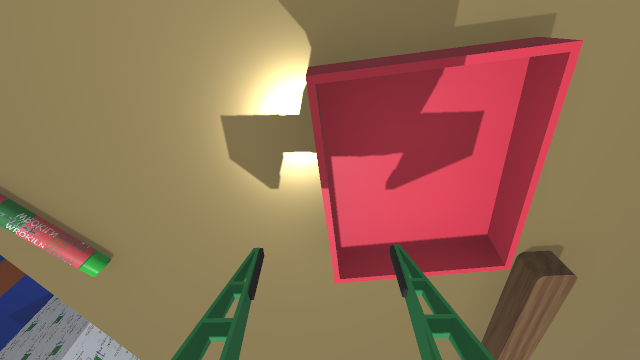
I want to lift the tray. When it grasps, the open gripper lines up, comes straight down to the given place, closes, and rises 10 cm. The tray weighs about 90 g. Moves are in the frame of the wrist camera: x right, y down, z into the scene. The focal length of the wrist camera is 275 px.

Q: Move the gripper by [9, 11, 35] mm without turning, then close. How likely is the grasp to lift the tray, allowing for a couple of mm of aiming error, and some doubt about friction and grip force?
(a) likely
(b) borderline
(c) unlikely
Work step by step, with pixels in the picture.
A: Open fingertips: [287, 254] and [389, 252]
Their height above the table: 22 mm
Way in: clear.
The fingers overlap it by 5 mm from their tips.
Width at the pads: 3 mm
Once gripped, the pads press on it about 5° from head-on.
Weight: about 90 g
Center of mass: [417, 175], 74 mm horizontally from the middle of where it's gripped
The pads can hold that.
Answer: a

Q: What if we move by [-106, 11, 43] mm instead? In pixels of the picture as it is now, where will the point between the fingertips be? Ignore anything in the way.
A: [175, 250]

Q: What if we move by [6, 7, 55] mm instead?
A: [332, 240]

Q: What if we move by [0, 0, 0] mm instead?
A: [326, 250]

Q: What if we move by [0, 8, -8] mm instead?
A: [326, 269]

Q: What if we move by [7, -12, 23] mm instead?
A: [336, 222]

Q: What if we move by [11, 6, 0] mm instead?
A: [345, 261]

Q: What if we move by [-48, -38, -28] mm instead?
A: [221, 182]
